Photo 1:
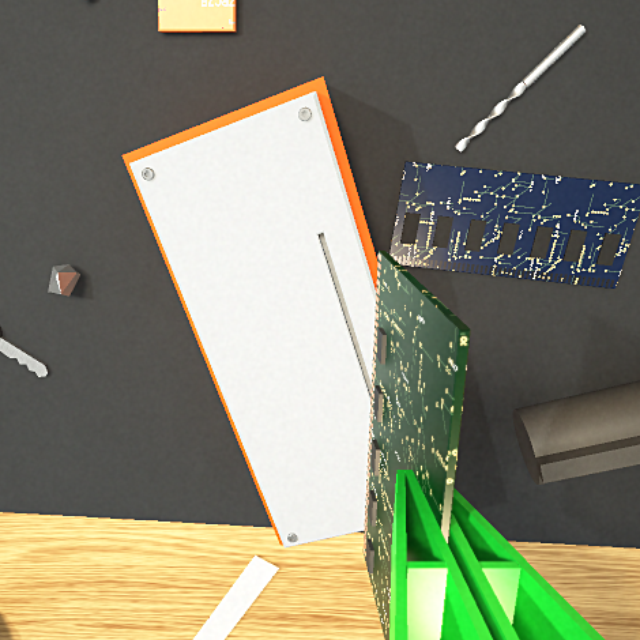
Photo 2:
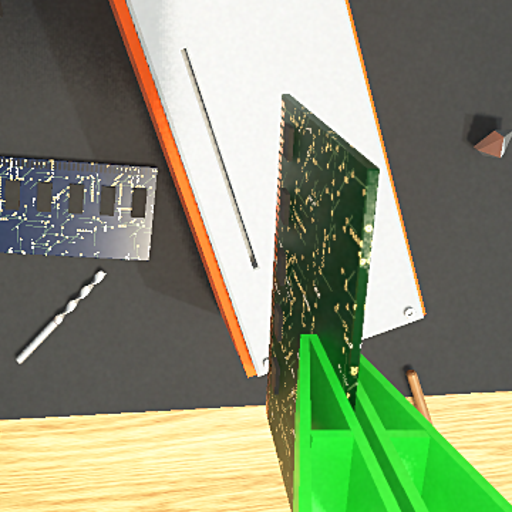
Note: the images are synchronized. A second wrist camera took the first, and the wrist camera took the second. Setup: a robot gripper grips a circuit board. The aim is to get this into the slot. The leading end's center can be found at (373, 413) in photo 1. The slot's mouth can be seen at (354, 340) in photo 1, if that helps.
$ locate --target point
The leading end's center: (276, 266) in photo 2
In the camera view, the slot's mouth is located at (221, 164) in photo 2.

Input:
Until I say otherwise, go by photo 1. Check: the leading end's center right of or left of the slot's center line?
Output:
right
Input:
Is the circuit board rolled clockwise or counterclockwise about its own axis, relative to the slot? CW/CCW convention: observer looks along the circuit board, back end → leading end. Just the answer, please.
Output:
clockwise
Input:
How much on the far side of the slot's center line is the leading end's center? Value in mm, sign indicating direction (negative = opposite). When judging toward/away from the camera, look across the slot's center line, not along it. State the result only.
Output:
-8
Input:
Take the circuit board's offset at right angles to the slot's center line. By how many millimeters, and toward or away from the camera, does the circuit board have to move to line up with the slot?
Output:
8 mm away from the camera.
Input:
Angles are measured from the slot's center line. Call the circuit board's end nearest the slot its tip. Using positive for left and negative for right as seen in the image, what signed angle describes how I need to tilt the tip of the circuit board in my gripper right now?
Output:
-5.7°
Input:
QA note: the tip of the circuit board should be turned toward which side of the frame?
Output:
Right
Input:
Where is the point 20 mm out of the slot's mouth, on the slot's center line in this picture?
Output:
(357, 360)
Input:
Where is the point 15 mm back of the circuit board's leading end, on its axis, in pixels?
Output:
(384, 441)
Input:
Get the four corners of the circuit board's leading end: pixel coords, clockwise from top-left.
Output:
(377, 258), (384, 258), (368, 545), (363, 545)
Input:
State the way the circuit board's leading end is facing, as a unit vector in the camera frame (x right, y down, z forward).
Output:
[0.02, -0.33, 0.94]
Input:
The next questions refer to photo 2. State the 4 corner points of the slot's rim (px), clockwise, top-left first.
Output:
(182, 54), (187, 52), (257, 263), (252, 265)
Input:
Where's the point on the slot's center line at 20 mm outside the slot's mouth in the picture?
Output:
(233, 178)
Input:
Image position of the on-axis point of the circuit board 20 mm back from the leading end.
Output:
(292, 304)
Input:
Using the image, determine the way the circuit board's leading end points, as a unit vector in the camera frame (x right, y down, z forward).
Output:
[0.02, -0.33, 0.94]
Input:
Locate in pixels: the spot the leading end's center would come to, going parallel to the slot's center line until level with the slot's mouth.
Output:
(219, 186)
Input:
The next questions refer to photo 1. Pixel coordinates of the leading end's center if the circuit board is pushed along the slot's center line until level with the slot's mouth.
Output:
(357, 320)
